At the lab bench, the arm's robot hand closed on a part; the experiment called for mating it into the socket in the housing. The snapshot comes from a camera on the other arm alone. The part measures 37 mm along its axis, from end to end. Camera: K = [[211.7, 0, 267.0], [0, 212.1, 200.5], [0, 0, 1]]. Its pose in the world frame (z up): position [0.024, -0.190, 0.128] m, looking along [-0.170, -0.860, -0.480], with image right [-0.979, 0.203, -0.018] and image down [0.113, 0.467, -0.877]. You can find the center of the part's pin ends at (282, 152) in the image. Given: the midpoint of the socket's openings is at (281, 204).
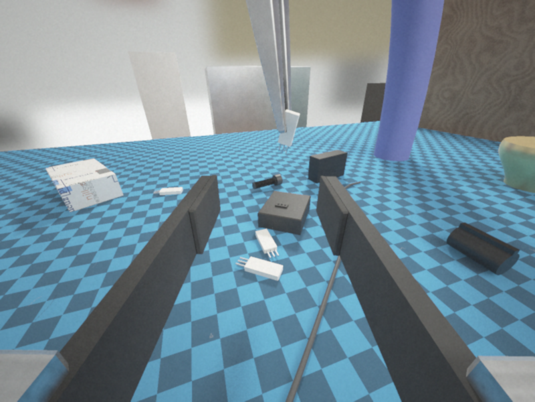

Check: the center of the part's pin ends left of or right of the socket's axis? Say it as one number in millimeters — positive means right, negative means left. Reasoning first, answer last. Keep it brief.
Tip at (282, 152), socket at (281, 204)
Gap along the axis ≈ 54.5 mm
Pushed straight in, it lands at (281, 204)
Its miss has a component of 0.1 px left
Scale that way ≈ 0.97 px/mm
Offset = 0.1 / 0.97 = 0.1 mm
=> -0.1
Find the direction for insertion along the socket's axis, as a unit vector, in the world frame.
[0.00, 0.00, -1.00]
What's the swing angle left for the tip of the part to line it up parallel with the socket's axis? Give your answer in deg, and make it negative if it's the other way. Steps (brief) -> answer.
Tip at (282, 152)
30 mm back along its center line: (290, 120)
If it were straight, that would be at (283, 117)
The difference has a component of 7.4 px right
At about 1.22 px/mm, that's 7.4 / 1.22 = 6.1 mm
Its top leans asin(6.1 / 30) = 12° that way, so its tip points left
=> -12
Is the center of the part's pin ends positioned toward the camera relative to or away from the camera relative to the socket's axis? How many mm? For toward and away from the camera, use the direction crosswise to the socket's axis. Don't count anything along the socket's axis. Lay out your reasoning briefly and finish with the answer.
Tip at (282, 152), socket at (281, 204)
Gap along the axis ≈ 54.5 mm
Pushed straight in, it lands at (281, 204)
Its miss has a component of 0.0 px away from the camera
Scale that way ≈ 0.48 px/mm
Offset = 0.0 / 0.48 = 0.0 mm
=> 0.0 mm
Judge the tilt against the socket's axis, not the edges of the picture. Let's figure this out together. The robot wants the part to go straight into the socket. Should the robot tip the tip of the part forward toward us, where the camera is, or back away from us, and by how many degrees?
Forward toward us, 15 degrees.
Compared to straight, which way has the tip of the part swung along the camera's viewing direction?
Away from the camera
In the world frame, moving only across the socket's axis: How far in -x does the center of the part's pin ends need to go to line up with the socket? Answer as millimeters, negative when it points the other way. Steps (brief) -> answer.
Move right ≈ 0.1 mm, along [-0.96, 0.27, 0.00]
Move away from the camera ≈ 0.0 mm, along [-0.27, -0.96, 0.00]
x: 0.1 × -0.96 + 0.0 × -0.27 = -0.1 mm
=> 0.1
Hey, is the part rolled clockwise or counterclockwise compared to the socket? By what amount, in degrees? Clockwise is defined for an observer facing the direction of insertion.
Can't tell exactly from this view: somewhere between 40 degrees clockwise and 11 degrees counterclockwise. A closer look or another angle would help.
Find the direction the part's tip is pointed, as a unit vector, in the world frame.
[0.13, -0.30, -0.95]
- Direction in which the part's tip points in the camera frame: [-0.17, 0.70, 0.69]
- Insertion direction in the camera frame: [0.02, 0.88, 0.48]
